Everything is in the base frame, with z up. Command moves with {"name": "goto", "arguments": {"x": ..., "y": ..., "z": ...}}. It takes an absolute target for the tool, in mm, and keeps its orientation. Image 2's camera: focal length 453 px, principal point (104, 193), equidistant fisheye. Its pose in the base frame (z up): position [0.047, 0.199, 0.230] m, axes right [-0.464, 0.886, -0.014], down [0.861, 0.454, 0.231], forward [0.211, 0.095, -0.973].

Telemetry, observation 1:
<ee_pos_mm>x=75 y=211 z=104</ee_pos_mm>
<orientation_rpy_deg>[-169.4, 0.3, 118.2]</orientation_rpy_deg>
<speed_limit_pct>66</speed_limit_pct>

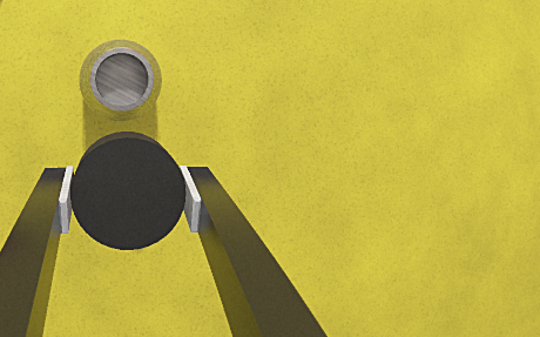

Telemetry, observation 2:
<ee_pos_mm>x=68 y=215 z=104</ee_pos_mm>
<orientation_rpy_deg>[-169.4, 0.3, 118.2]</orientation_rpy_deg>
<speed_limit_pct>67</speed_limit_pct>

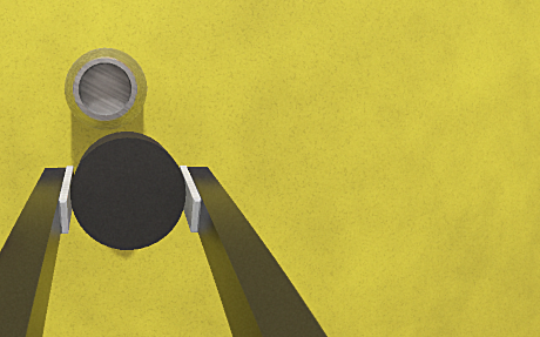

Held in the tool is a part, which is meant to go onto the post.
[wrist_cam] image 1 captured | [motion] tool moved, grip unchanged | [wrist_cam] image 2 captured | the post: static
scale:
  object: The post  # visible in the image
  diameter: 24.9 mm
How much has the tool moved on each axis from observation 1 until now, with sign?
x=-7 y=4 z=0

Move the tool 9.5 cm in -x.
{"name": "goto", "arguments": {"x": -27, "y": 215, "z": 104}}

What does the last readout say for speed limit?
67%
